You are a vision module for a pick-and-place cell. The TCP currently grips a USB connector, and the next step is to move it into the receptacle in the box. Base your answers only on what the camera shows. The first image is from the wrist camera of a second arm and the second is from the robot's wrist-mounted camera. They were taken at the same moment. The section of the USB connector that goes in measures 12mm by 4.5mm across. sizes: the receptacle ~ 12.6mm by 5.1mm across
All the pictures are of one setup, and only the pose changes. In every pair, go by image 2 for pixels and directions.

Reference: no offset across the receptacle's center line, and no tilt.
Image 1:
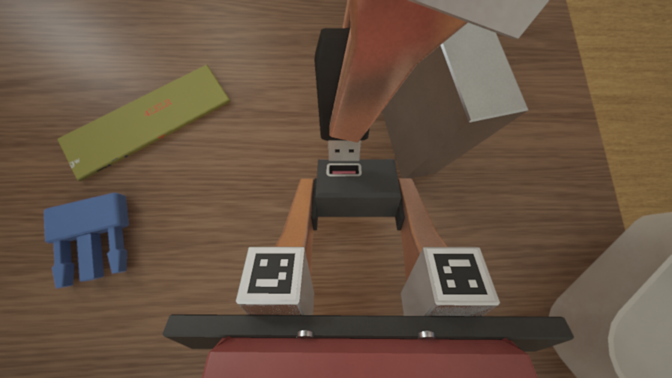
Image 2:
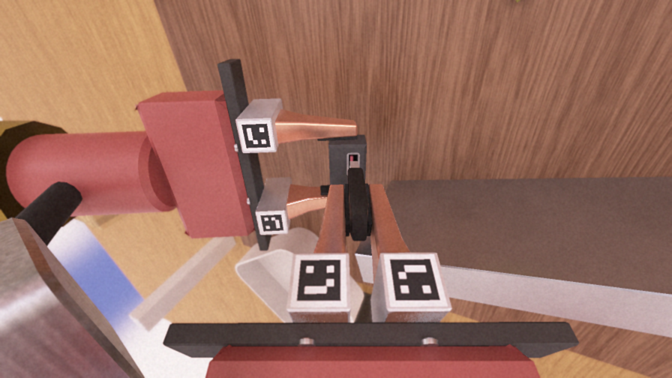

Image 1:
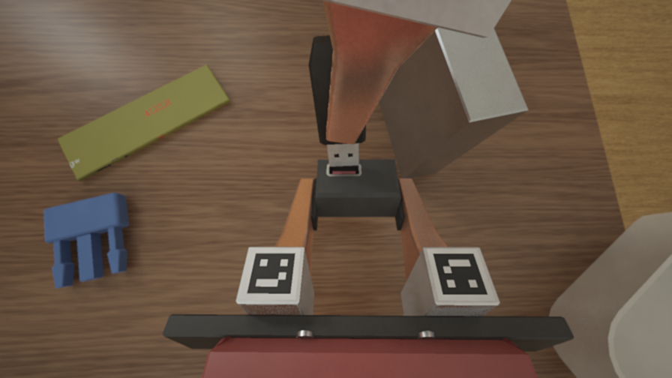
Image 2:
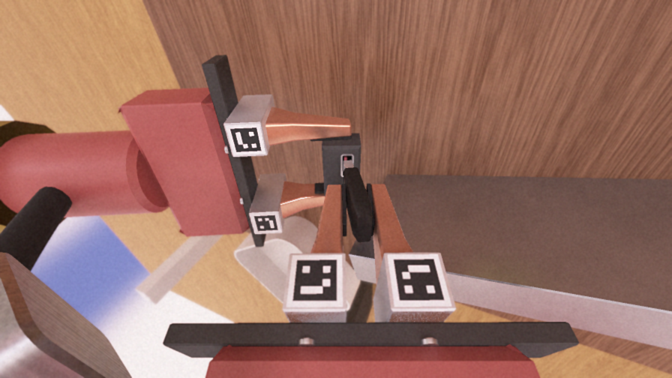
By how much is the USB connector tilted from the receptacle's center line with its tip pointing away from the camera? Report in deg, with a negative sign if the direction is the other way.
+3

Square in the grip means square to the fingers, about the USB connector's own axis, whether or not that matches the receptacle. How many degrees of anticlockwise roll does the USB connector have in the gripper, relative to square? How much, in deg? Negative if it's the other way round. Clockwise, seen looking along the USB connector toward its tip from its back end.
0

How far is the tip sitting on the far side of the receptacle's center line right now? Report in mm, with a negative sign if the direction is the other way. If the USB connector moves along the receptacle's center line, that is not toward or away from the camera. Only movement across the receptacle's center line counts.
0.0
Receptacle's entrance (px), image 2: x=347, y=165
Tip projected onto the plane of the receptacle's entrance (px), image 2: x=347, y=166
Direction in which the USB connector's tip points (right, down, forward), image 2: [-0.10, -0.54, 0.83]

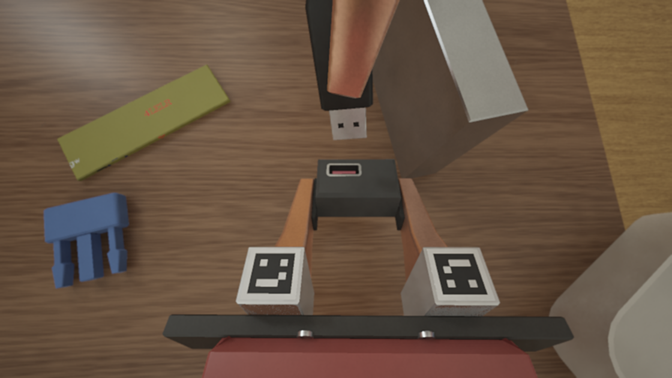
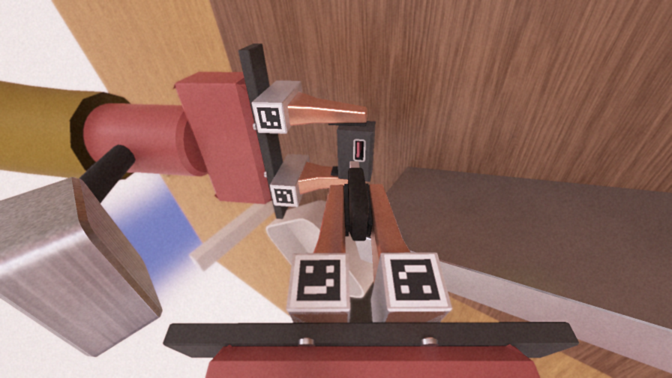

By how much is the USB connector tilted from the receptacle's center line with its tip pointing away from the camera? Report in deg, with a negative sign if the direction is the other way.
+8

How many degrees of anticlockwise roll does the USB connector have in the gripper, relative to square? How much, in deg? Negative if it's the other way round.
-1

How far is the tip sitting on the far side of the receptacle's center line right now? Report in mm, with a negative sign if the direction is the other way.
+1.9
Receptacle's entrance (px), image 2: x=359, y=150
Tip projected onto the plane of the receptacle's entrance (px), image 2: x=359, y=153
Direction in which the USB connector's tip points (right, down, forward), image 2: [0.01, -0.52, 0.85]

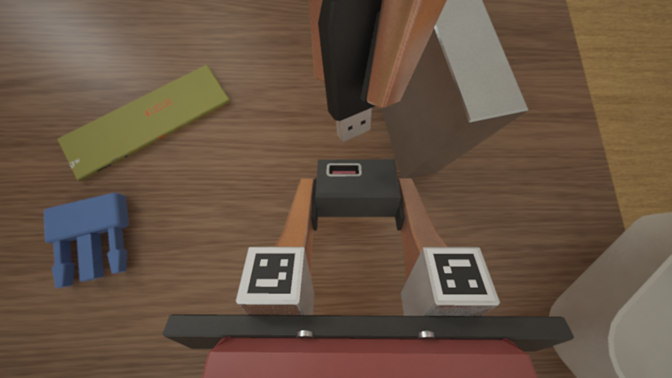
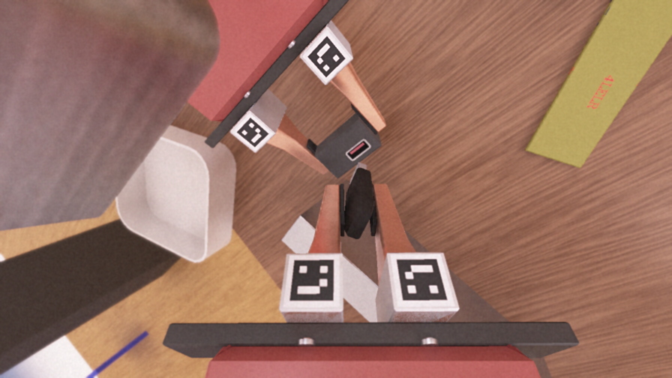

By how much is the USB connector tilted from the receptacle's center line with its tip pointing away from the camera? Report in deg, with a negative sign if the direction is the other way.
+5

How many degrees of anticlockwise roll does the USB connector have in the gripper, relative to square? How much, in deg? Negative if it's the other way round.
-21

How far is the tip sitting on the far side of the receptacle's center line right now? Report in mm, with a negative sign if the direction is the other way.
+5.1
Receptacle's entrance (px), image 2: x=358, y=150
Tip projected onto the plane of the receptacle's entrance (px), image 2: x=357, y=158
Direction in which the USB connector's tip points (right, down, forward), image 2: [0.07, -0.47, 0.88]

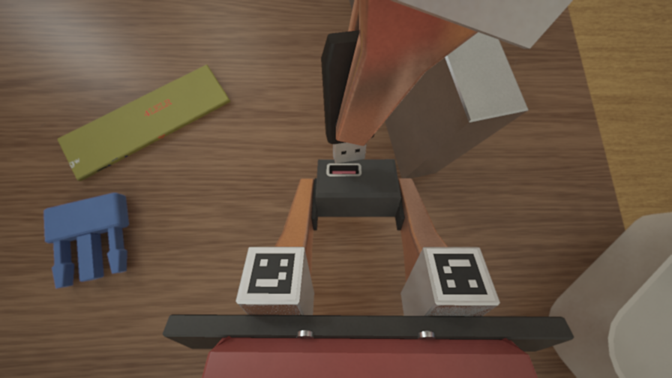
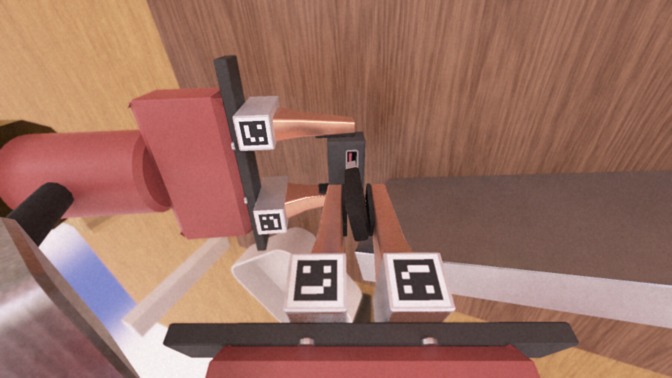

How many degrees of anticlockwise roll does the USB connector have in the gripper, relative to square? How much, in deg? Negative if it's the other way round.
+12

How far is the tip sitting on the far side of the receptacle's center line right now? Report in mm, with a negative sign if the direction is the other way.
+1.9
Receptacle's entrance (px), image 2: x=352, y=162
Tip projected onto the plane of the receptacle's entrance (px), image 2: x=352, y=165
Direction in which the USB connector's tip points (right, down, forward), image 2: [0.01, -0.52, 0.85]

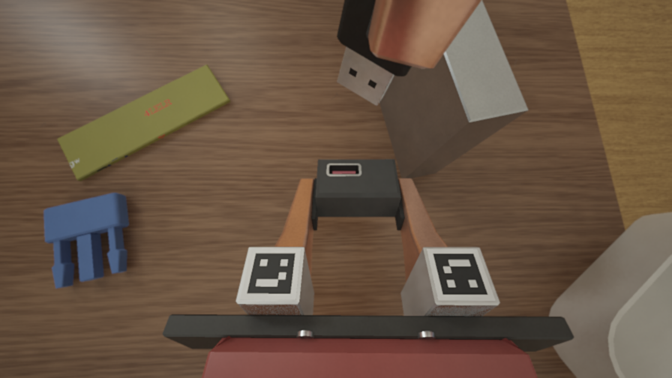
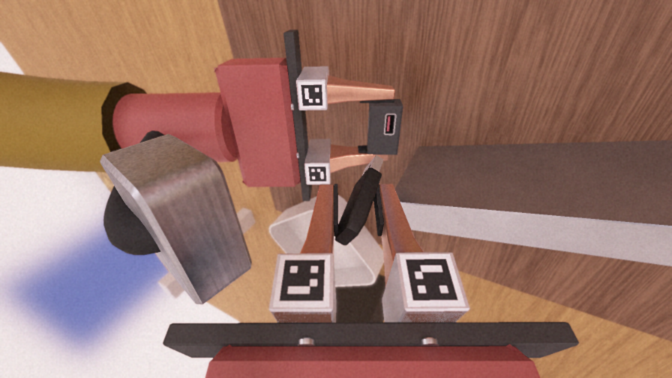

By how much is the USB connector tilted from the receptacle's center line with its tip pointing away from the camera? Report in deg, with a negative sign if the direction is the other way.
-8

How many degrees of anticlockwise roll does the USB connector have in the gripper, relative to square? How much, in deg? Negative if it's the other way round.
-25

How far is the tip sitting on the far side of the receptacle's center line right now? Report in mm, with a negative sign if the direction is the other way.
+1.1
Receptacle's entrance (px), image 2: x=389, y=124
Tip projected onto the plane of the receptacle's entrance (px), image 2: x=371, y=129
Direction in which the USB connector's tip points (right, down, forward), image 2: [0.33, -0.69, 0.64]
